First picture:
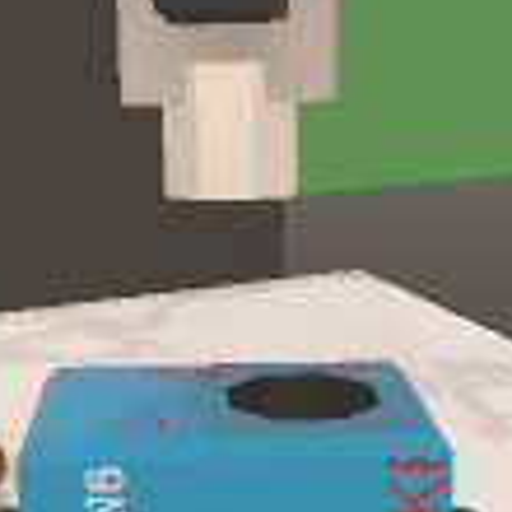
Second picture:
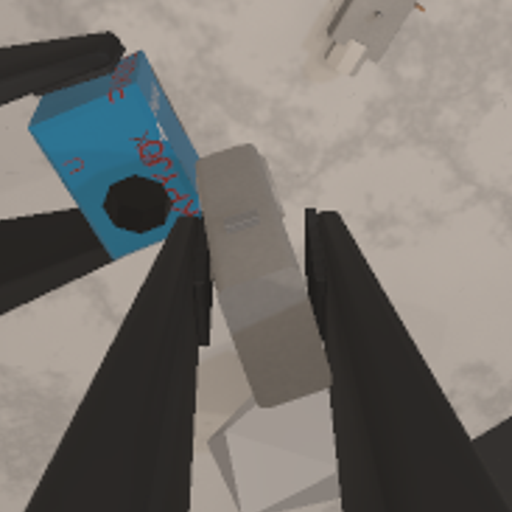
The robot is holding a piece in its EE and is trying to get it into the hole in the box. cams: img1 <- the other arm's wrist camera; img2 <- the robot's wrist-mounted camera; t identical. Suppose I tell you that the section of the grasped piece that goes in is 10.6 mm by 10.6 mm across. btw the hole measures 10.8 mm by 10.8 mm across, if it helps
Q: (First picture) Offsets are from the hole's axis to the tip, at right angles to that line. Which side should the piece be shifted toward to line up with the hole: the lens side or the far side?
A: the lens side
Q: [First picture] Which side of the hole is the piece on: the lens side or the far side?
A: the far side
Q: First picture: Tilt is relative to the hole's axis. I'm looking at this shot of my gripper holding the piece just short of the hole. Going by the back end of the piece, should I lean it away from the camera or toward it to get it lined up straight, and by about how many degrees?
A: Toward the camera, 5°
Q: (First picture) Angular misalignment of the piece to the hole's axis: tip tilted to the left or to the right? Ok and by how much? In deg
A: Right, 1°
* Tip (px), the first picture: [232, 195]
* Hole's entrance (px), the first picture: [302, 395]
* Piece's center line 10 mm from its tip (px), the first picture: [230, 70]
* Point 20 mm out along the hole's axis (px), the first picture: [306, 107]
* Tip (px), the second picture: [234, 178]
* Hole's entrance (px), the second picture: [137, 205]
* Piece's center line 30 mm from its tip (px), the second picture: [267, 303]
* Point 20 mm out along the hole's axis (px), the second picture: [128, 279]
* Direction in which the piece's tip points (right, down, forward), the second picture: [-0.19, -0.44, 0.88]
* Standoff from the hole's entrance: 11.5 mm
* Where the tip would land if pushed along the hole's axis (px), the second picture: [230, 143]
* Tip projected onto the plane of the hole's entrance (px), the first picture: [233, 329]
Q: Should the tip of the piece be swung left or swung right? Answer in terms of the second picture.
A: It should be swung right.
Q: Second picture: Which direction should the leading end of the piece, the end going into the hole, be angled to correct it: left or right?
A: right
